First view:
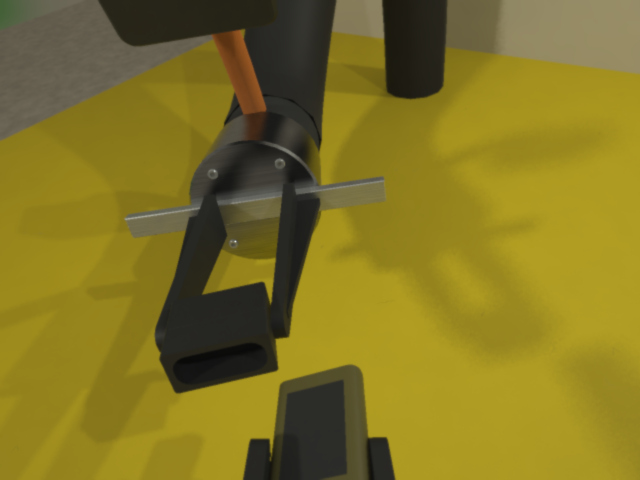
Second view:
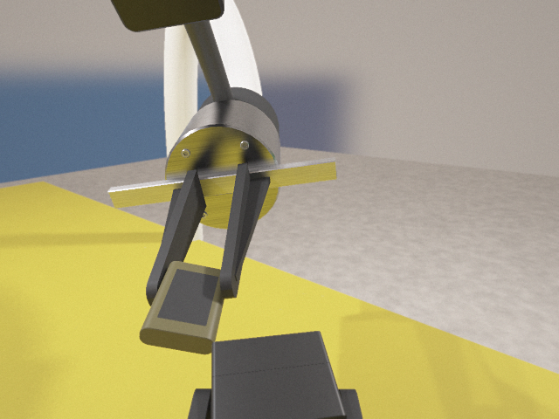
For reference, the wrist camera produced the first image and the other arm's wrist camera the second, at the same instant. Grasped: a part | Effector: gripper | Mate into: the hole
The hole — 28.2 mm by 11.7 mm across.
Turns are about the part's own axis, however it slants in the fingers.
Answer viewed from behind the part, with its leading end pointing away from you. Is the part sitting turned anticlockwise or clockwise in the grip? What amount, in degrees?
anticlockwise, 21°
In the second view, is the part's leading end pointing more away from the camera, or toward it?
toward
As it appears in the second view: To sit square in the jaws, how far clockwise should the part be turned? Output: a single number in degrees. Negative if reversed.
-21
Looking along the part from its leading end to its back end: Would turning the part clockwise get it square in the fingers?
no
